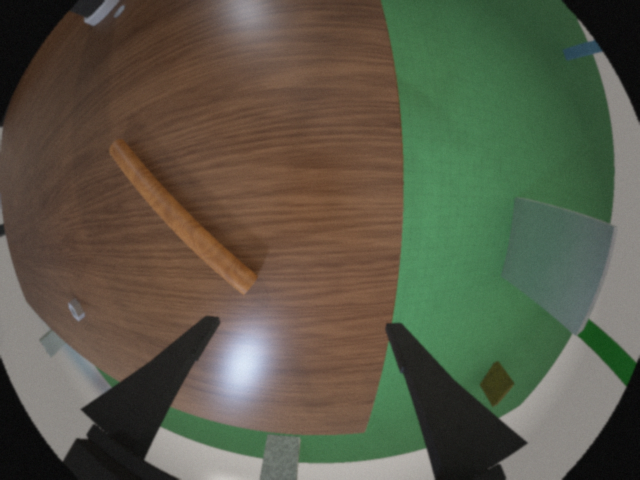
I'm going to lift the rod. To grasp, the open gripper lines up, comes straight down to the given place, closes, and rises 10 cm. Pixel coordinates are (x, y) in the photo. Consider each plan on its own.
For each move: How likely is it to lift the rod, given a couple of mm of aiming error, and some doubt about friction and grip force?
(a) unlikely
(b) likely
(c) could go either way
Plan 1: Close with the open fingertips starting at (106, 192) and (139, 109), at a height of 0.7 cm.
b
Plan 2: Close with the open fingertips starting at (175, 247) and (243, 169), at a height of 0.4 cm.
b
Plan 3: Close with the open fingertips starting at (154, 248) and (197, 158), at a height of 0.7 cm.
b
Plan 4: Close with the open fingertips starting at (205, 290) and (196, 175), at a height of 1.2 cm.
a
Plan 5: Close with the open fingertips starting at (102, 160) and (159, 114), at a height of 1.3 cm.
a
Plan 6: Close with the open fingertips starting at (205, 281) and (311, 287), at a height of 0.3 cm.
a
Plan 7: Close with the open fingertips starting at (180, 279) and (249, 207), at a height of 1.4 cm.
a
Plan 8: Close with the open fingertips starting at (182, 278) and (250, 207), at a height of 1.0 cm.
c
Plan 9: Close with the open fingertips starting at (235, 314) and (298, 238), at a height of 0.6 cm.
a
